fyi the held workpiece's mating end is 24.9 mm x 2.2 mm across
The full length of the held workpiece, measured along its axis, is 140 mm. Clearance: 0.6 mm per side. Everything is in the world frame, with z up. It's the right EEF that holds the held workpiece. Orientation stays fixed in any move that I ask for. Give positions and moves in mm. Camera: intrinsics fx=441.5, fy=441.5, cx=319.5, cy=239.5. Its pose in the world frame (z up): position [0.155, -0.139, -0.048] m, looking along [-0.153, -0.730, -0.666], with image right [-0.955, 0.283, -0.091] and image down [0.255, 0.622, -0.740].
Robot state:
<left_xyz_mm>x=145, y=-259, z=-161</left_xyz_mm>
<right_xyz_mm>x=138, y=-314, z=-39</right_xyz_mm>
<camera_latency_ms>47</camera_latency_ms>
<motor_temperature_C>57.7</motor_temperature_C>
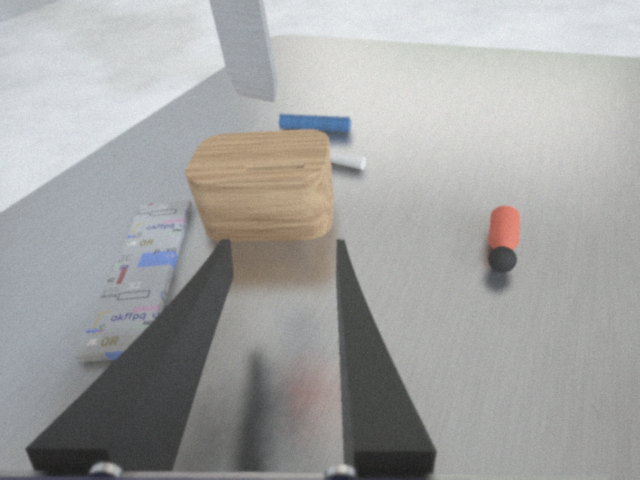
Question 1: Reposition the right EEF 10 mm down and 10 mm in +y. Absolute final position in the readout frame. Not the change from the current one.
x=138, y=-304, z=-49
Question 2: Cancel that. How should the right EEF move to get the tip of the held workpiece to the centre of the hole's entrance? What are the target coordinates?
x=136, y=-313, z=-72
